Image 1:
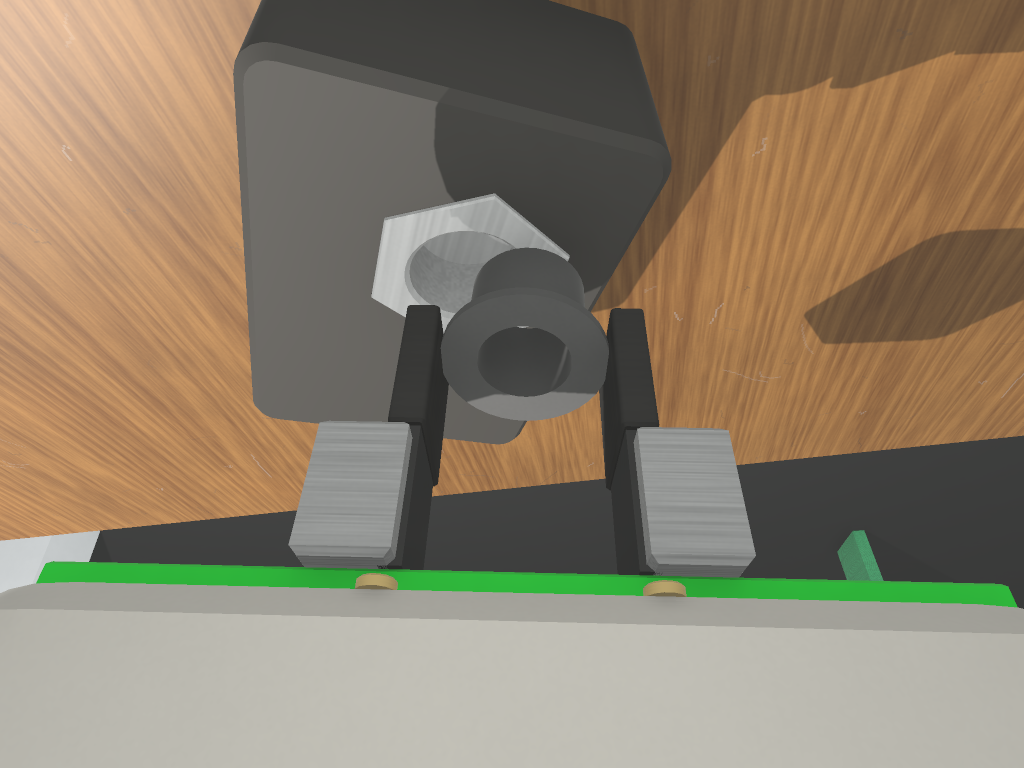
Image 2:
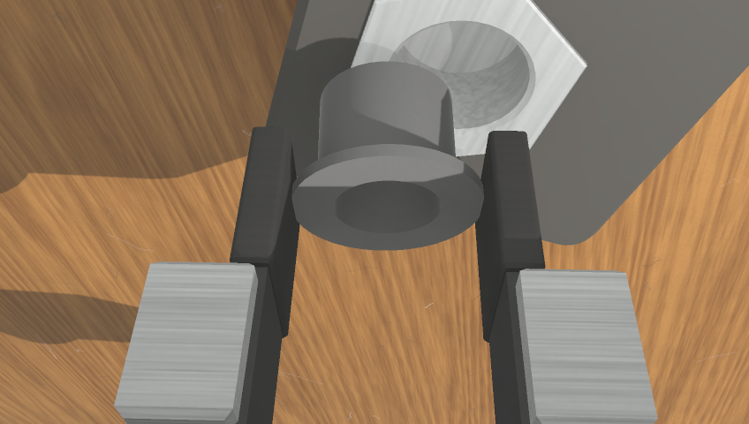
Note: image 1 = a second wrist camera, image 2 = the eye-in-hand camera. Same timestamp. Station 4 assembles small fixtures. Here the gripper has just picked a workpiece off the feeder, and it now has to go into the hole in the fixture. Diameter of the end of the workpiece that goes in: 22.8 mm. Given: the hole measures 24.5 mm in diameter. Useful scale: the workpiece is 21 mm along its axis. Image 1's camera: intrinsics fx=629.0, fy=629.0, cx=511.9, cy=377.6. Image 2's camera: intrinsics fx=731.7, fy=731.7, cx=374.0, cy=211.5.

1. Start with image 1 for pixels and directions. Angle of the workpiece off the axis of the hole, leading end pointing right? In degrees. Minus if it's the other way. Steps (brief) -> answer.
Leading end at (528, 295)
20 mm back along its center line: (524, 361)
If it were straight, that would be at (533, 374)
The difference has a component of 9.7 px left
At about 5.41 px/mm, that's 9.7 / 5.41 = 1.8 mm
Its rear end leans asin(1.8 / 20) = 5° that way, so its leading end points right
=> 5
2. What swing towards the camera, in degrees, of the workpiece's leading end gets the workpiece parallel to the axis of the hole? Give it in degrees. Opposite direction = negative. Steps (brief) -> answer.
Leading end at (528, 295)
20 mm back along its center line: (524, 361)
If it were straight, that would be at (533, 374)
The difference has a component of 11.6 px closer to the camera
At about 3.26 px/mm, that's 11.6 / 3.26 = 3.6 mm
Its rear end leans asin(3.6 / 20) = 10° that way, so its leading end points farther from the camera
=> 10
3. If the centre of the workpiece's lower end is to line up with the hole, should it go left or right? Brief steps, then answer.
Leading end at (528, 295), hole at (467, 279)
Gap along the axis ≈ 5.9 mm
Pushed straight in, it lands at (527, 275)
Its miss has a component of 59.4 px right
Scale that way ≈ 4.73 px/mm
Offset = 59.4 / 4.73 = 12.6 mm
=> left
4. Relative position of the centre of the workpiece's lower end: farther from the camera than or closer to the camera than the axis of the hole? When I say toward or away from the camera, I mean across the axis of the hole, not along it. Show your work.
Image 1: leading end at (528, 295), hole at (467, 279)
Image 2: leading end at (386, 104), hole at (459, 83)
Let g be the gap along the axis, d the offset away from image 1's camera, and s the offset to the right in image 1
s ≈ 12.6 mm
In image 1 it looks 3.1 mm out along the axis: 0.71 g + 0.7 d - 0.05 s = 3.1
In image 2 it looks 3.7 mm out along the axis: 0.65 g - 0.76 d - 0.05 s = 3.7
Solving: g = 5.9 mm, d = -0.7 mm
=> closer
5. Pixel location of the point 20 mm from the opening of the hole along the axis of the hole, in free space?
(467, 353)
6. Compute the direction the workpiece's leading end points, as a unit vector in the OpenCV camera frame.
[0.05, -0.69, 0.72]
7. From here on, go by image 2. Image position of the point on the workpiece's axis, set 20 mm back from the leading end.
(387, 205)
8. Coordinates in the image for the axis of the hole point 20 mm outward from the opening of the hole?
(457, 165)
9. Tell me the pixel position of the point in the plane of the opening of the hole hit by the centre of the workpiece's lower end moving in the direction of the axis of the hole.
(388, 82)
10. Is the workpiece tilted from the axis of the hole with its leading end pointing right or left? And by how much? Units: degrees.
left, 5°
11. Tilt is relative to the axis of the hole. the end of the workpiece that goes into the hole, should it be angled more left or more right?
right
